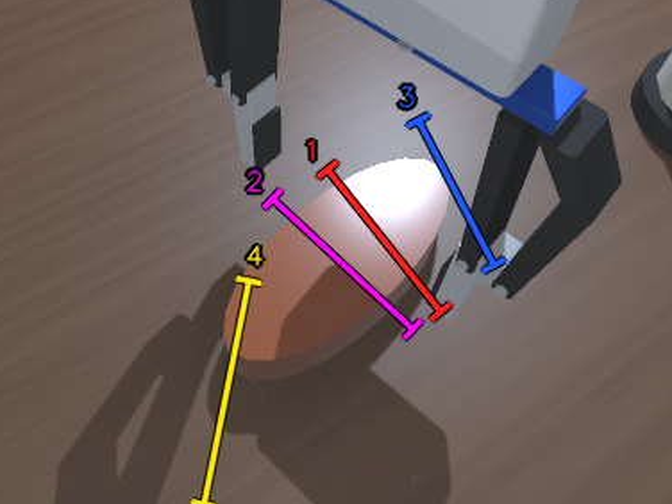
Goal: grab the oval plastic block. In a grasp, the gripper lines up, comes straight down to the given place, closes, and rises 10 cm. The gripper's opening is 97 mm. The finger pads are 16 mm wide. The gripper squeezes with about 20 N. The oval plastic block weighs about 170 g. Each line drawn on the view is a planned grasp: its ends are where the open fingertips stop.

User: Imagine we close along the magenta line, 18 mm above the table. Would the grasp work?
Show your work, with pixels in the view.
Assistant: Open fingertips: [272, 198] and [412, 329]
Way in: clear.
The fingers overlap it by 9 mm from their tips.
Width at the pads: 60 mm
Once gripped, the pads press on it head-on.
Weight: about 170 g
Center of mass: [342, 261], 3 mm horizontally from the middle of where it's gripped
The pads can hold that.
Answer: Yes
